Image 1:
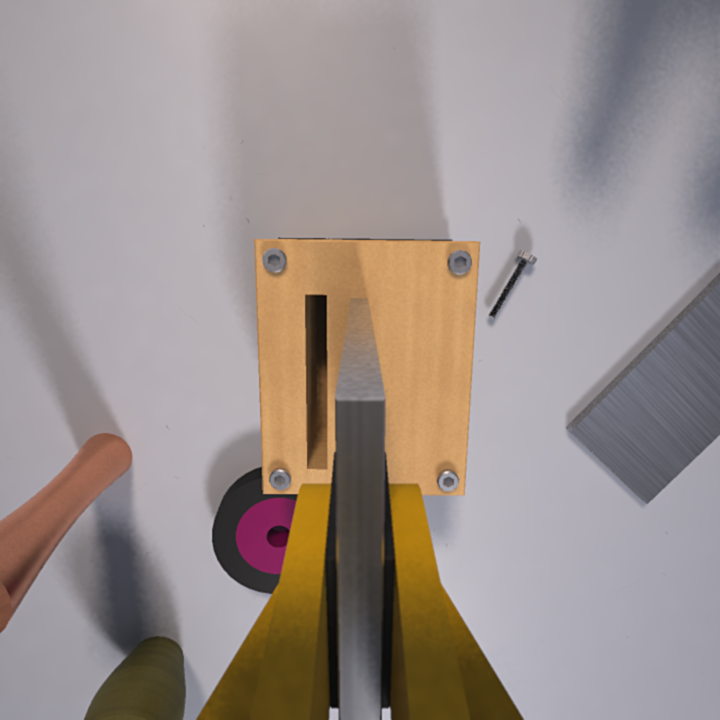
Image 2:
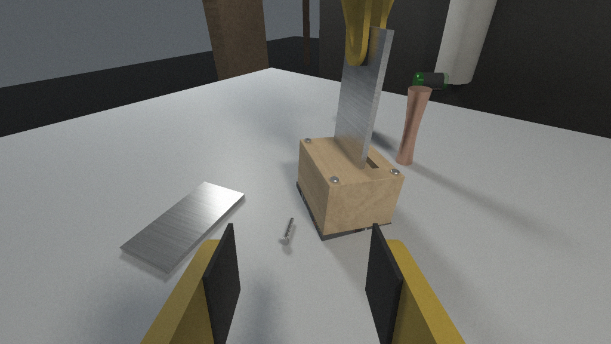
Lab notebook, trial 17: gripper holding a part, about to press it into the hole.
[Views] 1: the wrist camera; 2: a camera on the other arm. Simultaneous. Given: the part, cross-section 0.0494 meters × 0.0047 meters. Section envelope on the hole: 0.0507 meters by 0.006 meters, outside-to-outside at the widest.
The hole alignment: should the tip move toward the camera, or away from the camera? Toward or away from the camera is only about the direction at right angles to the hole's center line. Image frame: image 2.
away
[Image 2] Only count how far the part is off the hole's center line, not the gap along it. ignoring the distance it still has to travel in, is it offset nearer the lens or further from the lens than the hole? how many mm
nearer the lens, 6.1 mm
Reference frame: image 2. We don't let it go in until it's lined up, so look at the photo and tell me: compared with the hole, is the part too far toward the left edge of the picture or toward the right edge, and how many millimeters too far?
Toward the left edge, 10.4 mm
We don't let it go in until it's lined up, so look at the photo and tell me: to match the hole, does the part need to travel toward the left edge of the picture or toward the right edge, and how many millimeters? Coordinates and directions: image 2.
Toward the right edge, 10.4 mm
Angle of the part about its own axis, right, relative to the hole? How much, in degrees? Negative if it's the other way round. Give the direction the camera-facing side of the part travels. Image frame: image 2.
1
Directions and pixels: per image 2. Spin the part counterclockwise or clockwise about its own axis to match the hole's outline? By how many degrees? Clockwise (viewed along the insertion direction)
clockwise, 1°
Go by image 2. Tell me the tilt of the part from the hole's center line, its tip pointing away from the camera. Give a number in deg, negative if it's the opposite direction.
0
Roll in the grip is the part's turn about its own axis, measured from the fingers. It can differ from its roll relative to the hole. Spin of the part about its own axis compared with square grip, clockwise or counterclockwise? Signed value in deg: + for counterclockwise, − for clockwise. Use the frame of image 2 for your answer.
0
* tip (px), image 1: (359,386)
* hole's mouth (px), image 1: (316,385)
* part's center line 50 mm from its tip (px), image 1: (359,459)
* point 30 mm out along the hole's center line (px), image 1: (305,421)
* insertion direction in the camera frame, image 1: [0.00, -0.22, 0.98]
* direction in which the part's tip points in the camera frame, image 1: [0.00, -0.22, 0.98]
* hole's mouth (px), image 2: (360,152)
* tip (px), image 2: (347,153)
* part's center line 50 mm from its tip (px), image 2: (357,92)
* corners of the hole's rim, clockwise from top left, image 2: (345,139), (351,139), (379,167), (372,168)
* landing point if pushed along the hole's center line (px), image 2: (347,153)
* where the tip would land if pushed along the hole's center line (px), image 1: (359,385)
